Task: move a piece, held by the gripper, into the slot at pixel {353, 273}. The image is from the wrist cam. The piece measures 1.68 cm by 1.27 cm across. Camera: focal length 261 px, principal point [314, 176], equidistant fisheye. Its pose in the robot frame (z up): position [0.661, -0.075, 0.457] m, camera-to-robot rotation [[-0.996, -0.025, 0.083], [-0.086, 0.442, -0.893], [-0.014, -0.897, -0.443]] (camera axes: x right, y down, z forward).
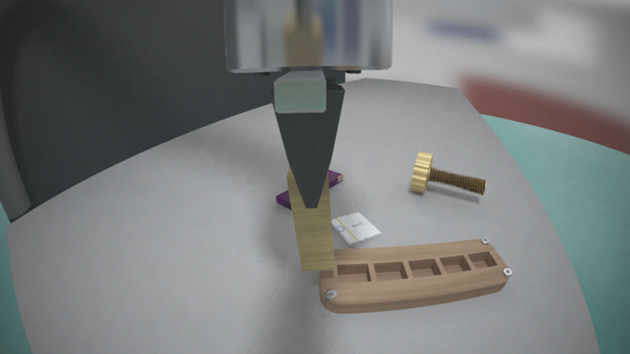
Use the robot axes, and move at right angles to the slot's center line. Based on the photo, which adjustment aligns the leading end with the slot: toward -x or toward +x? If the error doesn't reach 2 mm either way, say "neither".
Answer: -x

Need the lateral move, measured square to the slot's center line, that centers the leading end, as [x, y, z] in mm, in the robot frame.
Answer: [-19.5, -1.9, 0.0]

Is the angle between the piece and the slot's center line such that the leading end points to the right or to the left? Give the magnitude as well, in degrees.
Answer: Right, 4°

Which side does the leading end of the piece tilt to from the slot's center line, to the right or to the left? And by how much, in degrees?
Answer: Right, 4°

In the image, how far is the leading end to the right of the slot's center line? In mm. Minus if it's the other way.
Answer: -19.5

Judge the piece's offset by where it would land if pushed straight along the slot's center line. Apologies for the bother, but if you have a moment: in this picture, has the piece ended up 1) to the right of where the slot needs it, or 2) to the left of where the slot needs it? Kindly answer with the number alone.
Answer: 2

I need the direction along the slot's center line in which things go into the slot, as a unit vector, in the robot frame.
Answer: [0.00, 0.00, -1.00]

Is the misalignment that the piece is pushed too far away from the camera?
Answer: No

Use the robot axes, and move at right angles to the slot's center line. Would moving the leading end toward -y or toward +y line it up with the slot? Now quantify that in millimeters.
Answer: -y, 1.9 mm

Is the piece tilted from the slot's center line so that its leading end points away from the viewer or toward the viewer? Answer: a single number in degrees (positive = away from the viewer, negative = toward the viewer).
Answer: +1

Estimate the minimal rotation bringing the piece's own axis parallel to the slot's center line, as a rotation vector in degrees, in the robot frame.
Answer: [1, -4, 0]
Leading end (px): [318, 262]
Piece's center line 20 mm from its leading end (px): [315, 234]
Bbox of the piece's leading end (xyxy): [302, 253, 335, 271]
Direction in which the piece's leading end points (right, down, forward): [0.09, 0.89, 0.45]
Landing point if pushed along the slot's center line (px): [318, 274]
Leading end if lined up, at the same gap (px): [355, 261]
